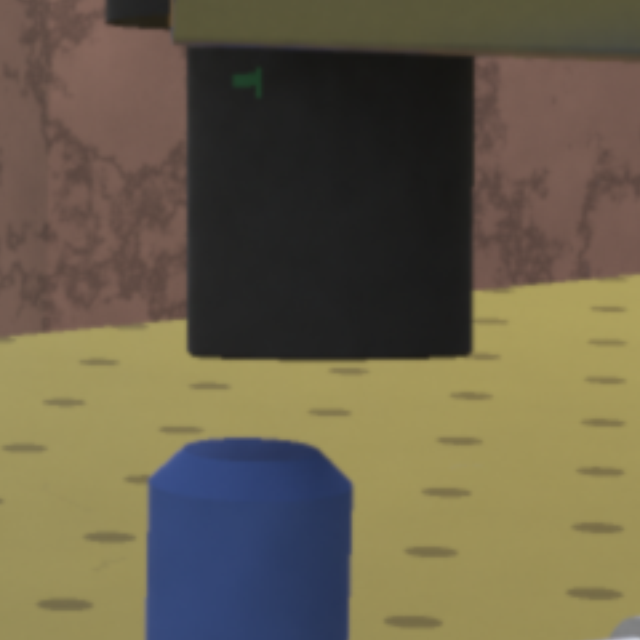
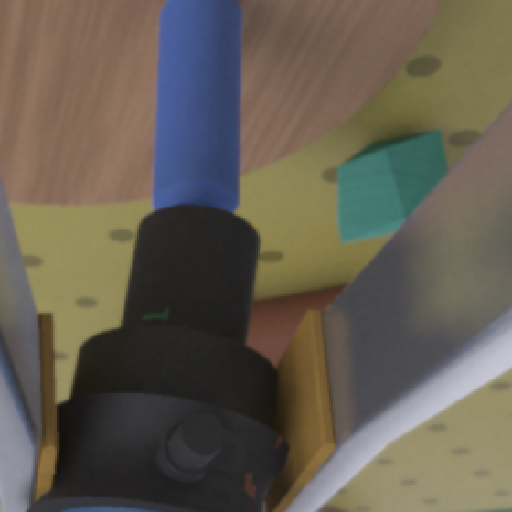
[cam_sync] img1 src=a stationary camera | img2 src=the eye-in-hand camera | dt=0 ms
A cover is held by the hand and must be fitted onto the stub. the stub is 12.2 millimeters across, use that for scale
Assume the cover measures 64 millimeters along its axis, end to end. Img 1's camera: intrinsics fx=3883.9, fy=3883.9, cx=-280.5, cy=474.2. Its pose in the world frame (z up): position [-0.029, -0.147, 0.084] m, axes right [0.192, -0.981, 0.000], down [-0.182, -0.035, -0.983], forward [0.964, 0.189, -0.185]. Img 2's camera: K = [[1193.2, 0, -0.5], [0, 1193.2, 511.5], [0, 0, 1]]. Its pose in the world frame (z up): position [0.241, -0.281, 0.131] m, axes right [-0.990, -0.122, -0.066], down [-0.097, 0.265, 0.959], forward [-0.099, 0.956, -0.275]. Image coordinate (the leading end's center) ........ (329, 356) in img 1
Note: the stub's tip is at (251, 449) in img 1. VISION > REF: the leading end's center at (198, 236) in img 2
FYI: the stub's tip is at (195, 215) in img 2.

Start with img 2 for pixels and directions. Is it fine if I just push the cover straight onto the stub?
No. Swing the cover's tail end 7 degrees right, pivoting on its leading end. Move the cover 0.5 mm left and 4.4 mm away from the camera. Then slide it straight on.
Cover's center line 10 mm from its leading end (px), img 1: (329, 187)
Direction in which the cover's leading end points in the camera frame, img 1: [0.01, 1.00, 0.06]
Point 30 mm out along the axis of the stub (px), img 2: (190, 414)
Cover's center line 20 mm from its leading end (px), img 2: (176, 370)
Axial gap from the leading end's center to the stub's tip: 5.7 mm
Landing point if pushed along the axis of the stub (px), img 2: (199, 199)
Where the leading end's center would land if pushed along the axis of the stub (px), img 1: (326, 450)
